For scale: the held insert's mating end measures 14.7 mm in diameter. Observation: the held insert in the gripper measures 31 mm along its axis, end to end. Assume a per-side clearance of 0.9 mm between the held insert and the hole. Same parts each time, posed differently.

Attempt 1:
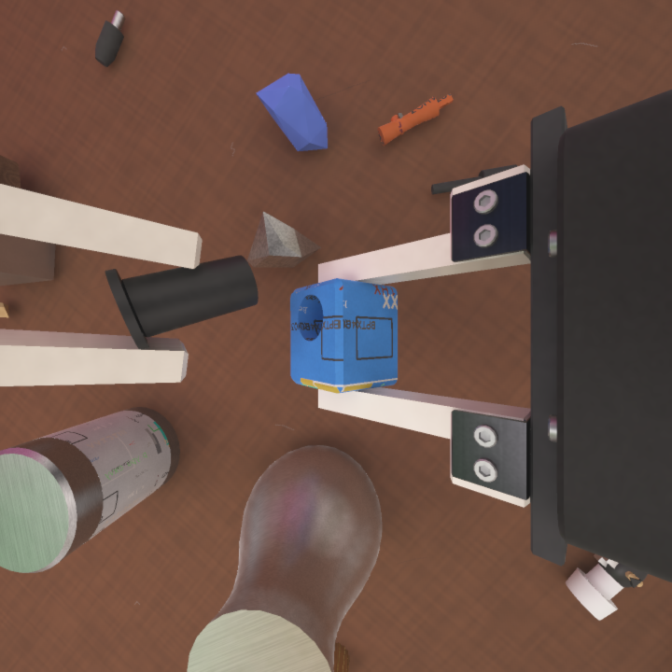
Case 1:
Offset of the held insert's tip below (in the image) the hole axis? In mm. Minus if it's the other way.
-10.1
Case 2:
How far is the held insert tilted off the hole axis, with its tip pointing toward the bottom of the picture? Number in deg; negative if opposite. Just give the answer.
-20
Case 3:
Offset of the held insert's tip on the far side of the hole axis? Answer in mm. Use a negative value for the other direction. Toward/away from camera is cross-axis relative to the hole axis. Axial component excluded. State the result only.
-3.3
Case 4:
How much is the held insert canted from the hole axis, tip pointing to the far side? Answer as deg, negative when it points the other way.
-4
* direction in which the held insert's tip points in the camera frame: [0.81, -0.33, 0.49]

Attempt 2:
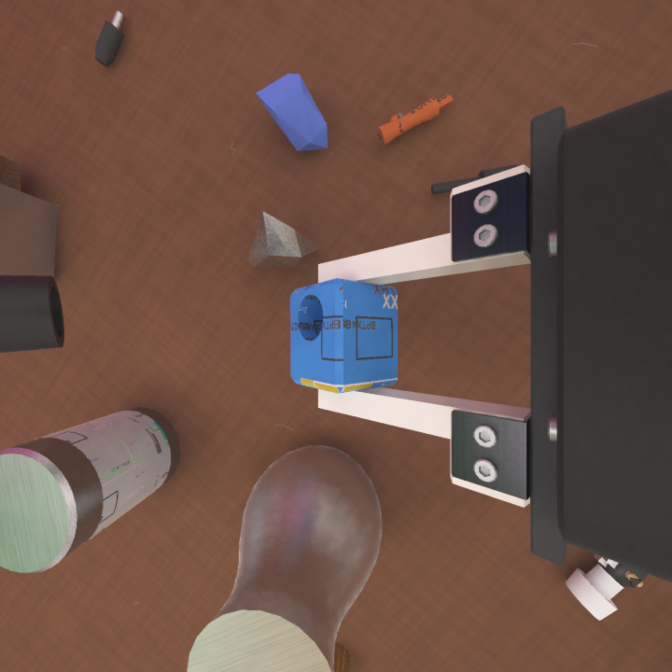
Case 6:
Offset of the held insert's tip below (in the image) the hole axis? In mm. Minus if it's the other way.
1.2
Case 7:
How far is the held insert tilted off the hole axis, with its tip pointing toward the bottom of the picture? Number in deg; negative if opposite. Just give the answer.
-6
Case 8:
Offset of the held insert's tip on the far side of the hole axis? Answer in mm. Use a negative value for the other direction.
-4.8
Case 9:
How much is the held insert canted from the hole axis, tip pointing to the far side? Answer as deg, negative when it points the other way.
-1
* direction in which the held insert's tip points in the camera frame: [0.80, -0.10, 0.59]

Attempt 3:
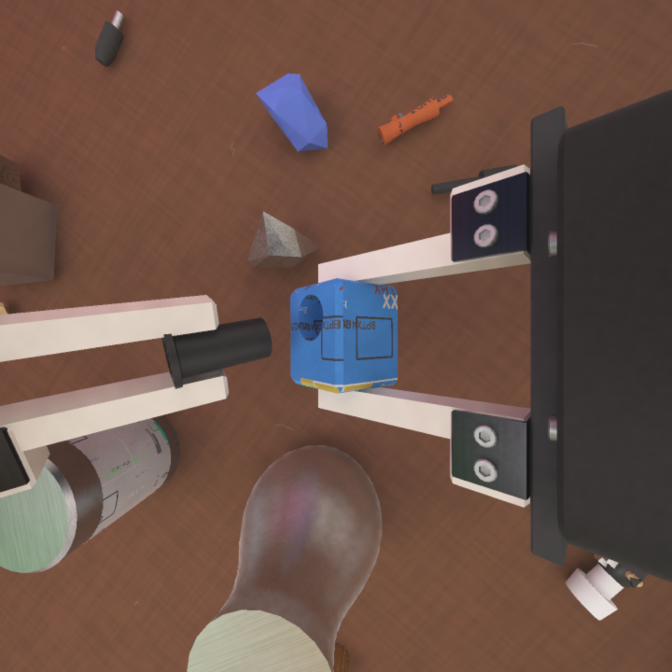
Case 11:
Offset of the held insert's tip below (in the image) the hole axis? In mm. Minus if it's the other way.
7.4
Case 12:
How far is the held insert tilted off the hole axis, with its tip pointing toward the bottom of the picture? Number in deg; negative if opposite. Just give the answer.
-11
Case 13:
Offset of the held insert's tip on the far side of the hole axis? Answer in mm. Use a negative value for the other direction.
12.0
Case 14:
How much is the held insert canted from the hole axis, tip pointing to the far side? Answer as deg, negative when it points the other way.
-4
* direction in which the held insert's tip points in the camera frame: [0.82, -0.20, 0.54]

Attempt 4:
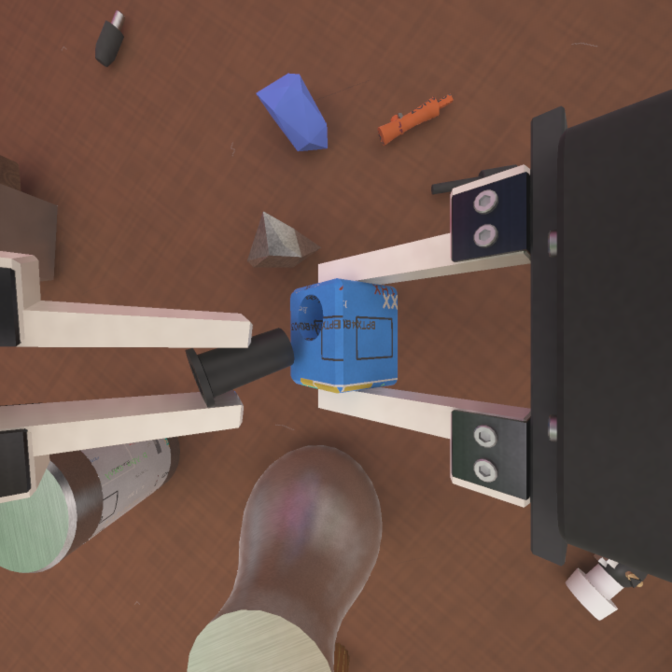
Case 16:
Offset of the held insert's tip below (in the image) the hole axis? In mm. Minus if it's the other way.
10.5
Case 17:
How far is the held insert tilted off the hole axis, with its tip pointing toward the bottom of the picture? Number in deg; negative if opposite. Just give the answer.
-18
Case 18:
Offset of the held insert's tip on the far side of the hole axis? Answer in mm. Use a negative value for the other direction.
8.9
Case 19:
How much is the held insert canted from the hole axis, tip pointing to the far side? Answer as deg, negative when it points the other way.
-6
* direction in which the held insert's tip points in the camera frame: [0.81, -0.32, 0.50]

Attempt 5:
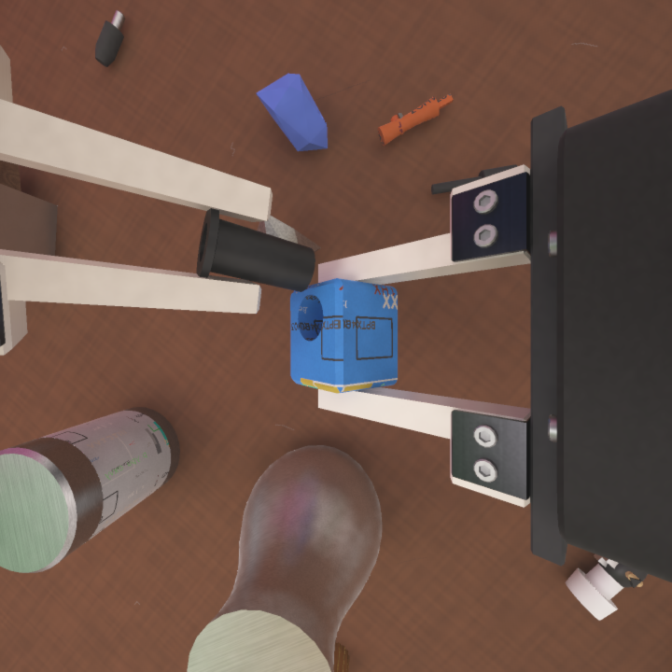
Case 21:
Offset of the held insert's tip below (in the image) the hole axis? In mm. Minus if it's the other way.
-15.9
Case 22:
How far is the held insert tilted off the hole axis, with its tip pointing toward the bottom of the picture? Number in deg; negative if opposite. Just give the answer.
6
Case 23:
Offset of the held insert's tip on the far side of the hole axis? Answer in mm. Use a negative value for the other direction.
-2.5
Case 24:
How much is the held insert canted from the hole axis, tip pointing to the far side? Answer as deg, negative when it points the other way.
-6
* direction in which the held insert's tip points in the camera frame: [0.84, 0.12, 0.53]

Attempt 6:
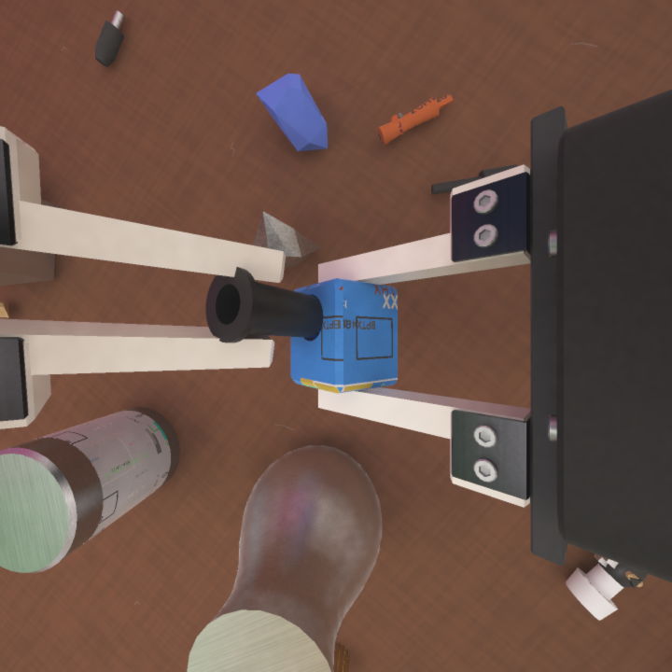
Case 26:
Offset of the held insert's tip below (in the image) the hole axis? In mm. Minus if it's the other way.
-0.5
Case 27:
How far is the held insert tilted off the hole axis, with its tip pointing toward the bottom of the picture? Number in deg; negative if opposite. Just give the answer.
4
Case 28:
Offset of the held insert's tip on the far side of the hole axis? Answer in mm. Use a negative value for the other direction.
-1.7
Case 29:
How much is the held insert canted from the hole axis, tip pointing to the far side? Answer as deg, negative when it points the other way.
17
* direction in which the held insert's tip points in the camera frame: [0.57, 0.04, 0.82]

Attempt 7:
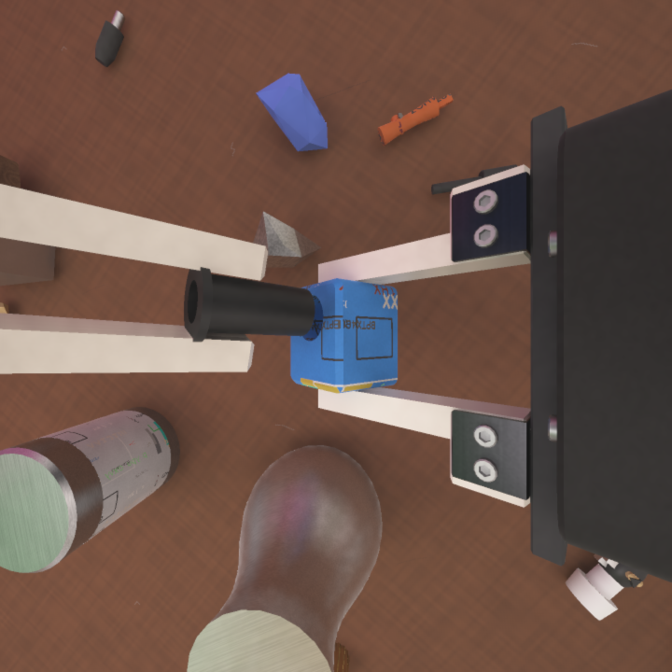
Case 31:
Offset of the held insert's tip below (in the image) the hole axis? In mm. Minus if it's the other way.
-1.6
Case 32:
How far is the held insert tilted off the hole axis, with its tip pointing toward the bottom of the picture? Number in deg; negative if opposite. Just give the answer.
2
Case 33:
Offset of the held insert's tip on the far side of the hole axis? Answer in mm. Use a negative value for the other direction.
-9.8
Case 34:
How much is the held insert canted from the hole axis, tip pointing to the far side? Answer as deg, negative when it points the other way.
0
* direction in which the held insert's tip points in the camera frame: [0.79, 0.03, 0.62]

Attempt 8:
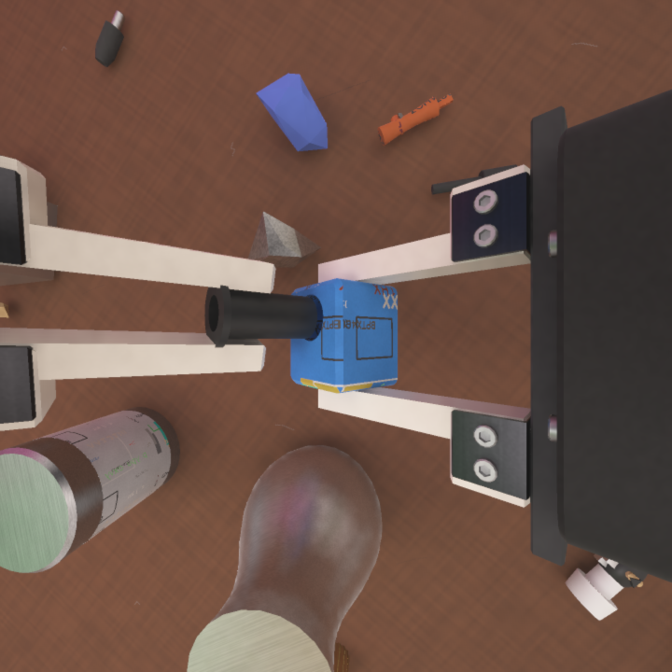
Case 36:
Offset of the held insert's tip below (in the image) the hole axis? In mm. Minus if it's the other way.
0.0
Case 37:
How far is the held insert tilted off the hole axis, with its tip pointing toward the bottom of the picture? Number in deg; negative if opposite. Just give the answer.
0
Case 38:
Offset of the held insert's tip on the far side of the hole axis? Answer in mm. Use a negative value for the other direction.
0.0
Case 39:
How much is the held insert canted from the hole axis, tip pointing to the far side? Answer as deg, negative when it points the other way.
0
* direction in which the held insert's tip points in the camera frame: [0.79, 0.00, 0.61]
